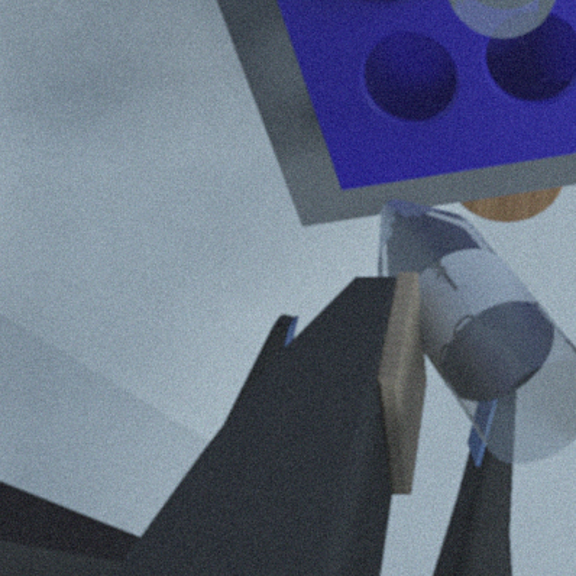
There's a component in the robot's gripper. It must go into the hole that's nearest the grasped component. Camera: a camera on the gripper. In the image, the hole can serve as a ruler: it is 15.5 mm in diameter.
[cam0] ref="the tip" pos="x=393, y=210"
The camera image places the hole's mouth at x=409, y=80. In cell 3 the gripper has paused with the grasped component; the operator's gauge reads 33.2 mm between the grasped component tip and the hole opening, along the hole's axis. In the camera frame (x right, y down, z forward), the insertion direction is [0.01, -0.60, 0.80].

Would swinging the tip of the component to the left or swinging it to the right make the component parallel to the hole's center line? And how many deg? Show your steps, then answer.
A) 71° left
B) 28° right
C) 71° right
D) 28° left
Tip at x=393, y=210
30 mm back along its center line: x=483, y=331
If it were straight, that would be at x=361, y=340
The difference has a component of 116.8 px to the right
At about 8.37 px/mm, that's 116.8 / 8.37 = 14.0 mm
Its tail end leans asin(14.0 / 30) = 28° that way, so its tip points to the left
Answer: B
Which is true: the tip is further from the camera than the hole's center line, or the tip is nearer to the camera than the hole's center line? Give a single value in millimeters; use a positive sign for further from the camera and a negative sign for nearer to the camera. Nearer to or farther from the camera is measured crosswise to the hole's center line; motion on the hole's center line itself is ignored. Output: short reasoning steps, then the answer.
Tip at x=393, y=210, hole at x=409, y=80
Gap along the axis ≈ 33.2 mm
Pushed straight in, it lands at x=417, y=111
Its miss has a component of 27.0 px further from the camera
Scale that way ≈ 5.49 px/mm
Offset = 27.0 / 5.49 = 4.9 mm
Answer: 4.9
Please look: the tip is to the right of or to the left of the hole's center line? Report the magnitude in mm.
right, 2.6 mm
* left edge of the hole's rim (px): x=364, y=66
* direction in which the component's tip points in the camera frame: [-0.47, -0.57, 0.68]
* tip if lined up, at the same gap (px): x=382, y=176
